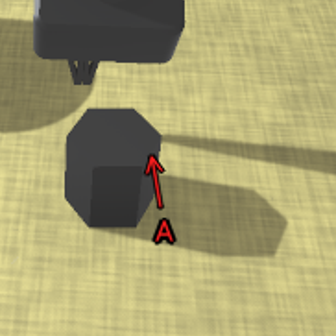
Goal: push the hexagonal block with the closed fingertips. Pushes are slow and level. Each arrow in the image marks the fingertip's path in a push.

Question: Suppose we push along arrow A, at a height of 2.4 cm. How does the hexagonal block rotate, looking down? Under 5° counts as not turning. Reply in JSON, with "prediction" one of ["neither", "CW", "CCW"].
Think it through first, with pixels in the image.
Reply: The push goes from (160, 206) to (151, 157).
In the image, it goes mostly up.
The center of mass is at (111, 167). Projected to the push's height, it's at (112, 155).
The push's line passes right of the center of mass.
Pushing up, right of the center of mass, turns it counterclockwise.
Answer: {"prediction": "CCW"}
